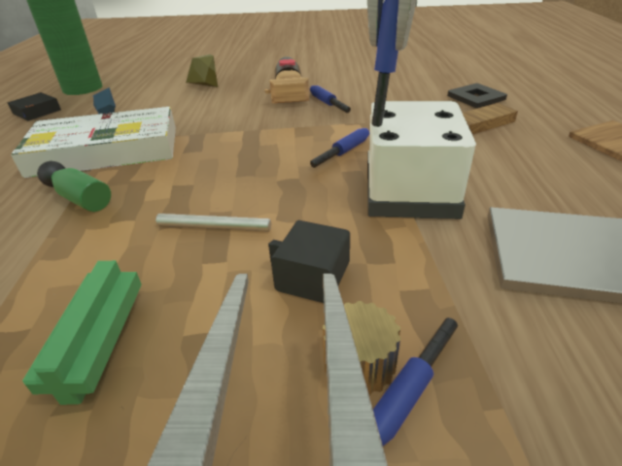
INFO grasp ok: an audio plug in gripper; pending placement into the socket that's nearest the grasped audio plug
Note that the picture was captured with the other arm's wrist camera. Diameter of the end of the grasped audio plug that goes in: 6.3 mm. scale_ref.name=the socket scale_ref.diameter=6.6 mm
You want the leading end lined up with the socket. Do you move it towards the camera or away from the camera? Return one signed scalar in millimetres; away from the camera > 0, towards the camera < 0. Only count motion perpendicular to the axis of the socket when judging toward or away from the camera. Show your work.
Leading end at (376, 125), socket at (389, 136)
Gap along the axis ≈ 5.2 mm
Pushed straight in, it lands at (376, 134)
Its miss has a component of 1.3 px away from the camera
Scale that way ≈ 0.75 px/mm
Offset = 1.3 / 0.75 = 1.7 mm
Answer: -1.7
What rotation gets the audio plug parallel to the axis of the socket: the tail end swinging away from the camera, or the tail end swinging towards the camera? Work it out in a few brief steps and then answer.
If it were straight, the audio plug would be seen about 66° from end-on
It's seen about 75° from end-on
Its tail end leans 75 - 66 = 9° away from the camera, so its leading end points towards the camera
Answer: Towards
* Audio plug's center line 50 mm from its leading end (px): (390, 29)
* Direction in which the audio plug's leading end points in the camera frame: [-0.07, 0.86, 0.50]
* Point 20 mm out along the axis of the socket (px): (391, 102)
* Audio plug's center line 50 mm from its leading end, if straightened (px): (382, 31)
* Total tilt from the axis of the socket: 10°
